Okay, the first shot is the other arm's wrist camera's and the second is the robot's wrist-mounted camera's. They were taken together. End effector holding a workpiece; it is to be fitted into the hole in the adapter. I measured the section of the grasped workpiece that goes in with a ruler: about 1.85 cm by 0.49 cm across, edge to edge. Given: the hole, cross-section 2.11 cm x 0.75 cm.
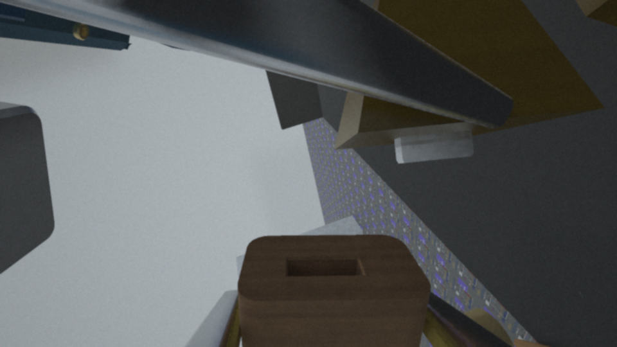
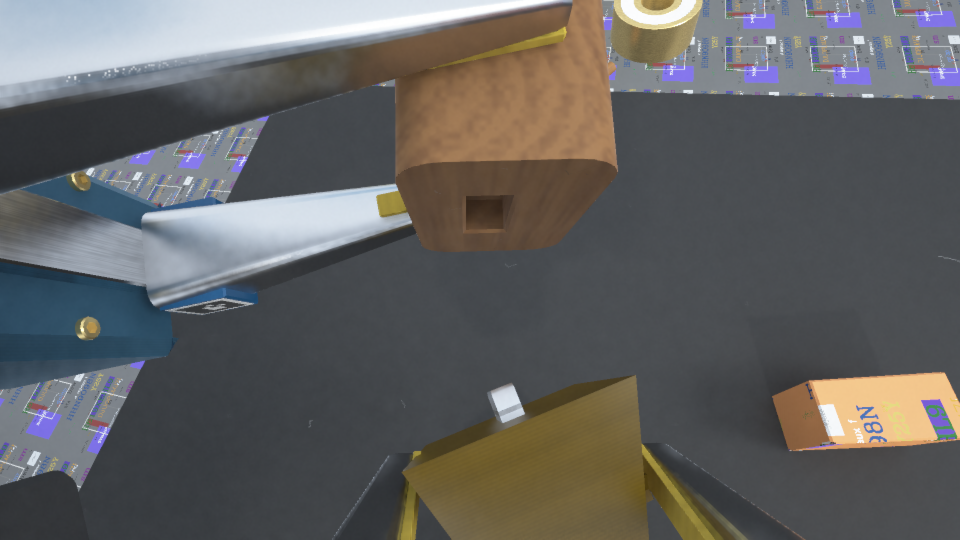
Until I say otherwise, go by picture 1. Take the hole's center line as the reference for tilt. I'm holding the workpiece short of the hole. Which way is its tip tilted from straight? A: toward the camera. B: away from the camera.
A

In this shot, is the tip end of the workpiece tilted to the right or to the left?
It's tilted to the right.

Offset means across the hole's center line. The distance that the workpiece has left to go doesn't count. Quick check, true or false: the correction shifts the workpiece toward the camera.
True

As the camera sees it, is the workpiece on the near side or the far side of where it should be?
the far side

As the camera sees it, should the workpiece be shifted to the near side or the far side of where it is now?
the near side

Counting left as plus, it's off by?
-26.3 mm

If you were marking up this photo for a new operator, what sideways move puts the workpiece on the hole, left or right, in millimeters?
Left, 26.3 mm
